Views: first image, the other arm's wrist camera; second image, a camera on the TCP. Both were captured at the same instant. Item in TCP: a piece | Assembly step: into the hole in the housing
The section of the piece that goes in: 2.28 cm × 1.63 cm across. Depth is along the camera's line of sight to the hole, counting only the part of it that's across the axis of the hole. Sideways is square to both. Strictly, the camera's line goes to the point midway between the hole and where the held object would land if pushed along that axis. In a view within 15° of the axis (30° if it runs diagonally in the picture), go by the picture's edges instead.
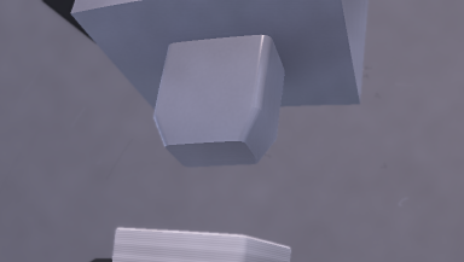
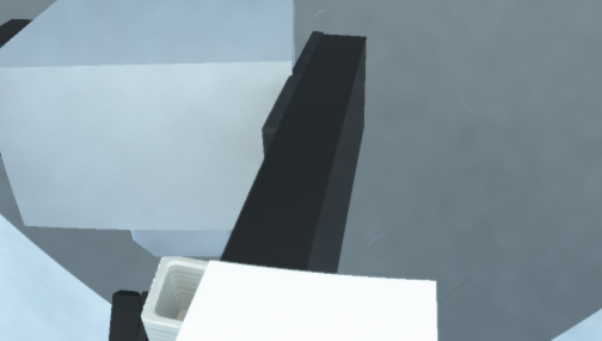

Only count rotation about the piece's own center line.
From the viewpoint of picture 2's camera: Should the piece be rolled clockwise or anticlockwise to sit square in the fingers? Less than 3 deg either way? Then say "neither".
Clockwise
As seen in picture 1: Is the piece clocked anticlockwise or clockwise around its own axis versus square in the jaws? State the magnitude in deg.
Clockwise, 12 deg
